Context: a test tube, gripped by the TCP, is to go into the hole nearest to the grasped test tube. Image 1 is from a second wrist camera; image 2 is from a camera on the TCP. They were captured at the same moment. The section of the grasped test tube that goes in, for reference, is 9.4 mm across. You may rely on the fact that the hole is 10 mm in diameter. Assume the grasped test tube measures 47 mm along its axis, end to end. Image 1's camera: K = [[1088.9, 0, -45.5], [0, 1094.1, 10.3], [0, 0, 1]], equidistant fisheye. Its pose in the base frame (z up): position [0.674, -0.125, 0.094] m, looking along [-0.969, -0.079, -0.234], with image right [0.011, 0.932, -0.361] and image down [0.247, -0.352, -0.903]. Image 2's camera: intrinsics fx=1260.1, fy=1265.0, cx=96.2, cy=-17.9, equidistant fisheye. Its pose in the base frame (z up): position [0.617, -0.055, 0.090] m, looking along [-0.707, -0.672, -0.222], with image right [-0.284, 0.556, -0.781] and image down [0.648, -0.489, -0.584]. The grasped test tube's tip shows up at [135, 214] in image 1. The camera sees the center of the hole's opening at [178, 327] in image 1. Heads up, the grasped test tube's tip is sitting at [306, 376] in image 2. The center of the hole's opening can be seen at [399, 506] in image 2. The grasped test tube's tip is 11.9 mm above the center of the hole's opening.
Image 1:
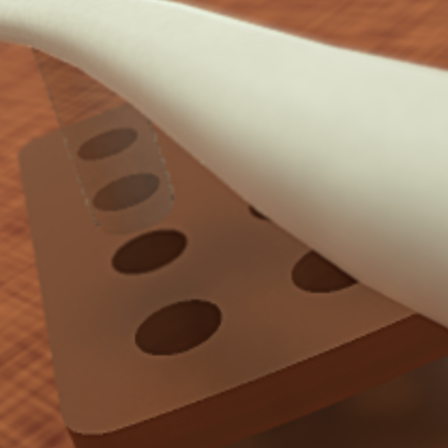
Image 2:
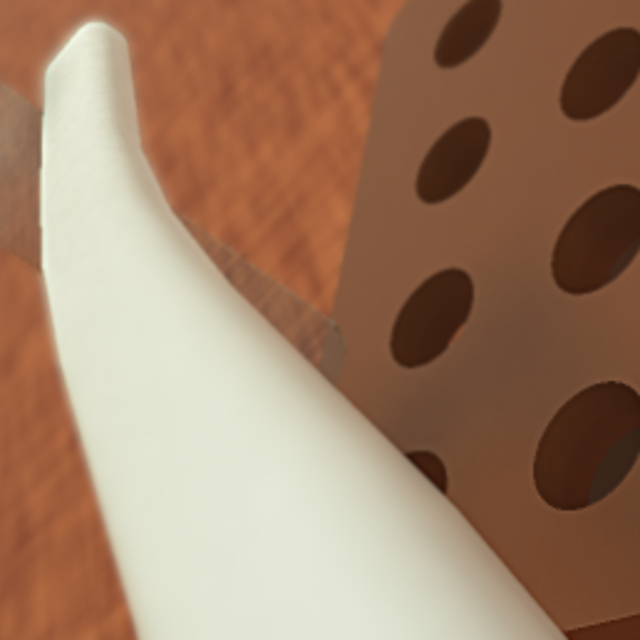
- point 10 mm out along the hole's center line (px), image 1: [152, 252]
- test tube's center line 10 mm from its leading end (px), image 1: [108, 134]
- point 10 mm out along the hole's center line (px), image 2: [310, 453]
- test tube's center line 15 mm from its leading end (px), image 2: [161, 277]
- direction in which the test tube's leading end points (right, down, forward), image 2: [0.77, 0.60, 0.23]
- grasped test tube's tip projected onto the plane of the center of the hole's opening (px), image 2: [409, 441]
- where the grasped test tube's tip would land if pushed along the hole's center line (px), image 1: [166, 300]

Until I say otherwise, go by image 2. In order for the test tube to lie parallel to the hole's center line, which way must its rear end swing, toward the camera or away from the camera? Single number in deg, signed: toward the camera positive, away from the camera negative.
0

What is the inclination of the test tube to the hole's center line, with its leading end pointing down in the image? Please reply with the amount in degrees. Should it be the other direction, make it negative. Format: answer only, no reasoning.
1

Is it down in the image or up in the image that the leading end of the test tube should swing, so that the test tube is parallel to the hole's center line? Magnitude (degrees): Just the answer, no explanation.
1 degree up

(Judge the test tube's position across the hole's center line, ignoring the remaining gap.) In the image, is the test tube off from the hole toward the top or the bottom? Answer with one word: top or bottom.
top

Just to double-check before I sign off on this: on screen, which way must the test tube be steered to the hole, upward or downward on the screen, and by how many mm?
Downward, 4.8 mm

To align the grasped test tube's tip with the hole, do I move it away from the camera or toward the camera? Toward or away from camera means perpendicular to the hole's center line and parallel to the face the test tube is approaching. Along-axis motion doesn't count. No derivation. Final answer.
toward
